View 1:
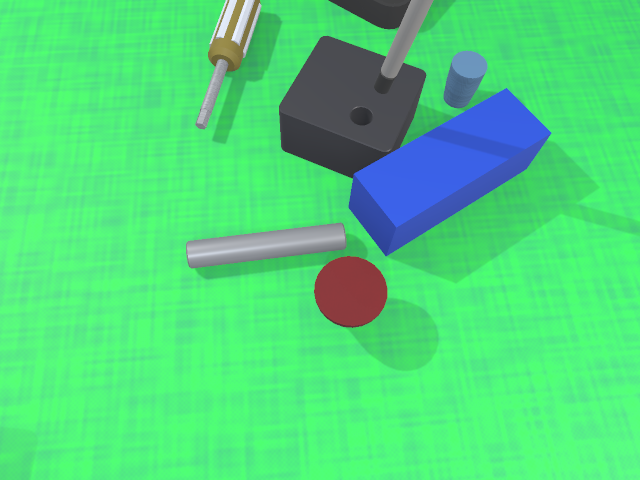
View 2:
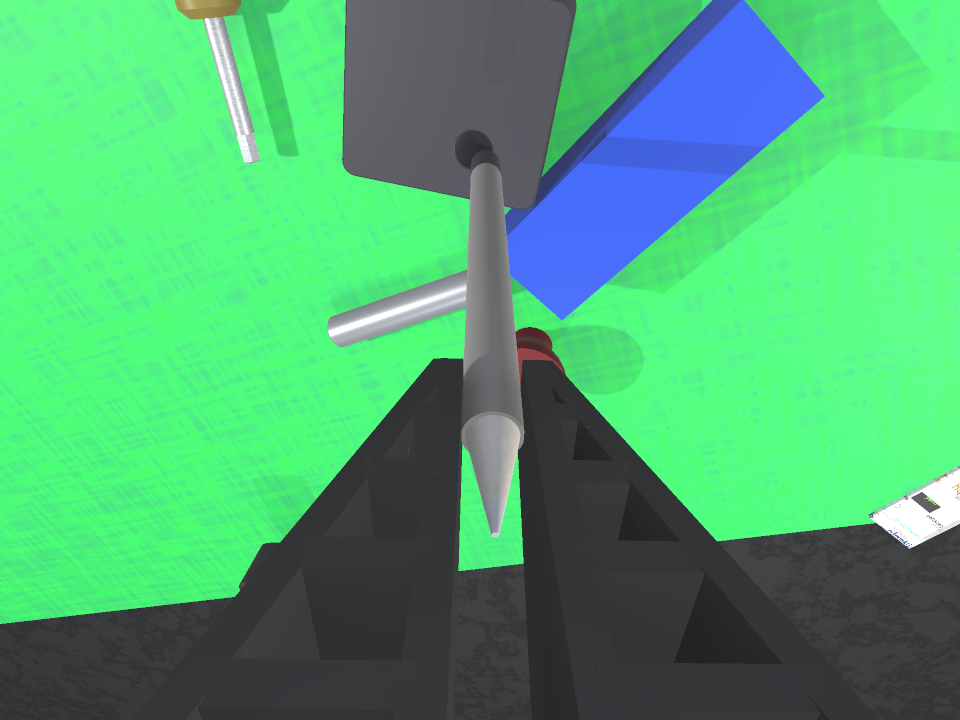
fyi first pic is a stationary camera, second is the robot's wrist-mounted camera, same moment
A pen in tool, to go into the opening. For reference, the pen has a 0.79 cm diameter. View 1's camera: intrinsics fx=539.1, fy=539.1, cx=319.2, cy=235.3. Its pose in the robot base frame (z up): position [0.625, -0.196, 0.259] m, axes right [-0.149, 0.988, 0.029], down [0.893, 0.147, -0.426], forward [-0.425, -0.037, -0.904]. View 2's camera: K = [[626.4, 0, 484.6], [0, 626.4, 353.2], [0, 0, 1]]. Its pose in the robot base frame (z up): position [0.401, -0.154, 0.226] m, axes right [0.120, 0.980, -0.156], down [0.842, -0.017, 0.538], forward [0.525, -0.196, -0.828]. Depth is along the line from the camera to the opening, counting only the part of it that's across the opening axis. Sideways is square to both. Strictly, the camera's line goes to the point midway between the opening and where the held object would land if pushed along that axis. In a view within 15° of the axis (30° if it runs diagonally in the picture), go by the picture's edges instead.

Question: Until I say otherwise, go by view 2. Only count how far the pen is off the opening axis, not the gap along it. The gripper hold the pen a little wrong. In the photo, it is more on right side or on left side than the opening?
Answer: Right side

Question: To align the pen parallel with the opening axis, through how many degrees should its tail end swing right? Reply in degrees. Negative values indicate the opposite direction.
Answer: -8

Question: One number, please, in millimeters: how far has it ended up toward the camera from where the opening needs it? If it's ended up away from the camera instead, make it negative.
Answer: +5.6 mm

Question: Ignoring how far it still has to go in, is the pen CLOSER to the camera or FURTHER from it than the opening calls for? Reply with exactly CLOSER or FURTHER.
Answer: CLOSER

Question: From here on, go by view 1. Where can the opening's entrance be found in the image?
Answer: (361, 115)

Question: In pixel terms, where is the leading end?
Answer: (381, 88)

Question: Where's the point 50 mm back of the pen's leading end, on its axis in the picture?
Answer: (417, 10)

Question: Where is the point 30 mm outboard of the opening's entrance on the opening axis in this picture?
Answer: (368, 75)

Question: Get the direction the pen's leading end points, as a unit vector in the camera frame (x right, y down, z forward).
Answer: [-0.18, 0.37, 0.91]

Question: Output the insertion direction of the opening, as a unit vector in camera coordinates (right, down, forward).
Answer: [-0.03, 0.43, 0.90]

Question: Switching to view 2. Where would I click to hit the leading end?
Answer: (485, 163)

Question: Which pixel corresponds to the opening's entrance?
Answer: (473, 150)

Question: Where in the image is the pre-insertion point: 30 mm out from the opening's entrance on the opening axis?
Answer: (453, 181)

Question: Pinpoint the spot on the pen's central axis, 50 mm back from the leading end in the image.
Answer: (487, 235)

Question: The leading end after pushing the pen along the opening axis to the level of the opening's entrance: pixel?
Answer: (496, 143)

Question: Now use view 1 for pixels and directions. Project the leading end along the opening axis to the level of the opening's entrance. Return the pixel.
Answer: (375, 115)

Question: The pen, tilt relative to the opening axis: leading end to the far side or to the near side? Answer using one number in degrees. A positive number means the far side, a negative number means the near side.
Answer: 1
